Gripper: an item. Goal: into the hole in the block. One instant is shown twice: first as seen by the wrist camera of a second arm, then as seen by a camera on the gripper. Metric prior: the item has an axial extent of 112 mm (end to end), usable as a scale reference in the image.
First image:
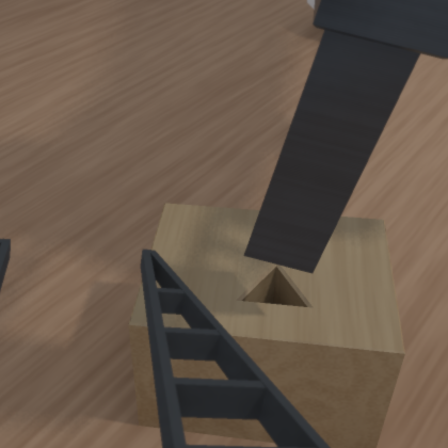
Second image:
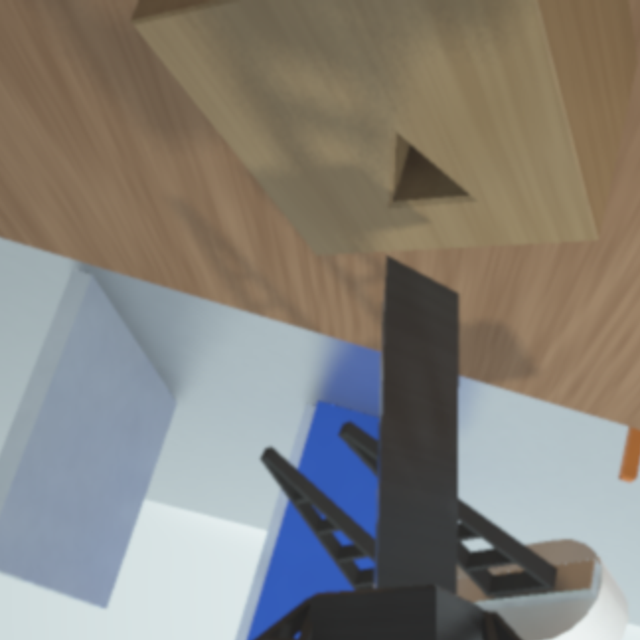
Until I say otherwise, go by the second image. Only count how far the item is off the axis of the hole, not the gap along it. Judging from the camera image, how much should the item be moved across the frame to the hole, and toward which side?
4.5 mm toward the left
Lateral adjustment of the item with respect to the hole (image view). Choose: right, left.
Left
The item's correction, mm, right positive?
-4.5 mm
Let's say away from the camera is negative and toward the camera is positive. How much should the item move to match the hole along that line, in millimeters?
+6.1 mm
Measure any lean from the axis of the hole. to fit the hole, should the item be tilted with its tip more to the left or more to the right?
right
